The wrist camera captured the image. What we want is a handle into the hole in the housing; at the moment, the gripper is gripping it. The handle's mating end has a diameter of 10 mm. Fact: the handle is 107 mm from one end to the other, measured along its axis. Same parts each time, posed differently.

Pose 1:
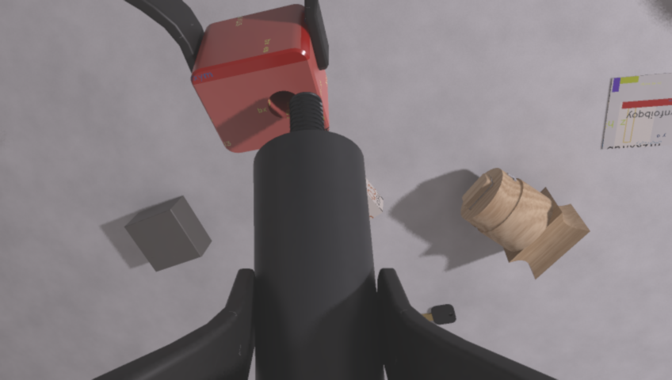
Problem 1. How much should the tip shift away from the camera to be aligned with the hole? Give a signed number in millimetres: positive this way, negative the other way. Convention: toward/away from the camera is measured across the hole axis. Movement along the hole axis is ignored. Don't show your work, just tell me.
+5.5
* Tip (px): [305, 102]
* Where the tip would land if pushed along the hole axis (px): [305, 91]

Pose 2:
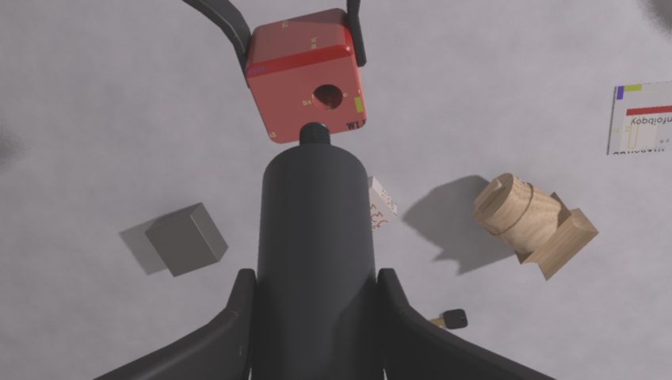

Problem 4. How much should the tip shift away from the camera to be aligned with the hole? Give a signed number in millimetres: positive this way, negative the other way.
-1.2
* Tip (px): [314, 133]
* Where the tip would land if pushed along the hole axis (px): [314, 100]

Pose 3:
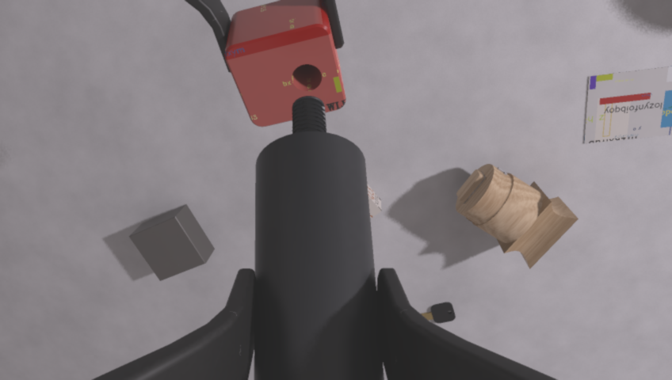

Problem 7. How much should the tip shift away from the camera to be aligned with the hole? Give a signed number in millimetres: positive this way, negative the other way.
+6.0
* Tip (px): [308, 107]
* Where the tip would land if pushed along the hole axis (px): [305, 62]

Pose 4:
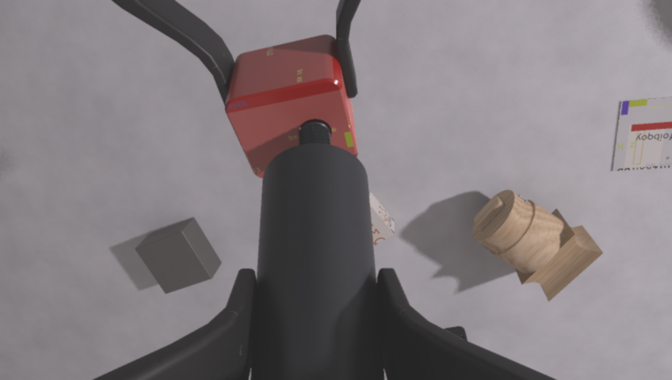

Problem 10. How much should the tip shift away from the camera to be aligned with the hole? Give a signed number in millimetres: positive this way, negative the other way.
0.0
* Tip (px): [314, 133]
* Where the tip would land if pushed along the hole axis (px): [314, 132]

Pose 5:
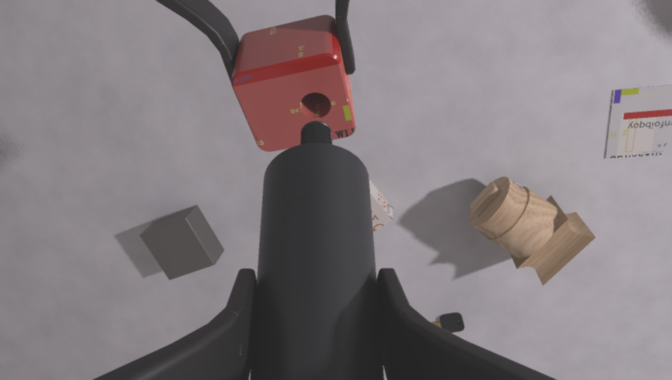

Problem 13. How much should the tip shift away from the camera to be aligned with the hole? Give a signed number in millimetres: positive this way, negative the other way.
0.0
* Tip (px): [316, 132]
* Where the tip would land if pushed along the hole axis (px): [316, 105]

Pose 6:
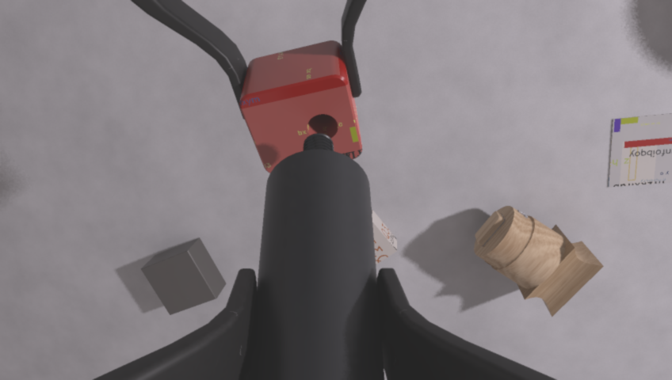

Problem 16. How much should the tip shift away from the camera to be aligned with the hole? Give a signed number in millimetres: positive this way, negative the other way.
+0.1
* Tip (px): [318, 145]
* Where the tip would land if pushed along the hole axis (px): [318, 127]
